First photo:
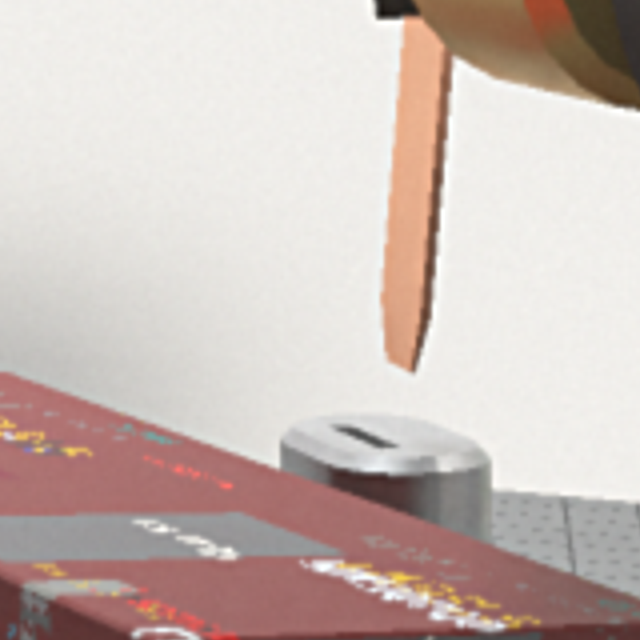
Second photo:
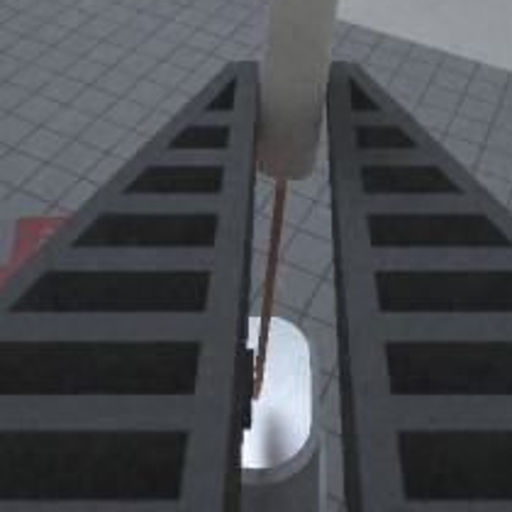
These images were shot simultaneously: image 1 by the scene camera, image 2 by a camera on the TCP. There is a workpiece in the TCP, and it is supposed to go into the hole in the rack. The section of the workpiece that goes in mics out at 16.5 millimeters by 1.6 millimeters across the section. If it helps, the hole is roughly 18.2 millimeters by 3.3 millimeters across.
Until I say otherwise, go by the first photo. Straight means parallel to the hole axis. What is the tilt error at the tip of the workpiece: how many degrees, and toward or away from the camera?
1.7° toward the camera

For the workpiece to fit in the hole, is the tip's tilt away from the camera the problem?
No

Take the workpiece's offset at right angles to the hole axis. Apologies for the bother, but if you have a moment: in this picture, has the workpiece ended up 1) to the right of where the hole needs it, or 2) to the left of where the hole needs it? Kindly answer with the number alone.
1

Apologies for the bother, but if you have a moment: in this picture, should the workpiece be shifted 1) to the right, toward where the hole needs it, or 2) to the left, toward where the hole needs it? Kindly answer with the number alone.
2

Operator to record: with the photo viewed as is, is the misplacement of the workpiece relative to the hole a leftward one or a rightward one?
Rightward

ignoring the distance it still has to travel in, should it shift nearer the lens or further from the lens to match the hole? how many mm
further from the lens, 3.7 mm

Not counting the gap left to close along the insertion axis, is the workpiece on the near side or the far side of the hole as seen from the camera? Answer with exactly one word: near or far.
near

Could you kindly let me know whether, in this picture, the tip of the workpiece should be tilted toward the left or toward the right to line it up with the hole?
The tip should be tilted toward the right.

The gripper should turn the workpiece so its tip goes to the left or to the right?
So the tip goes to the right.

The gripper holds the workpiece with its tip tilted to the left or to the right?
The tip is tilted to the left.
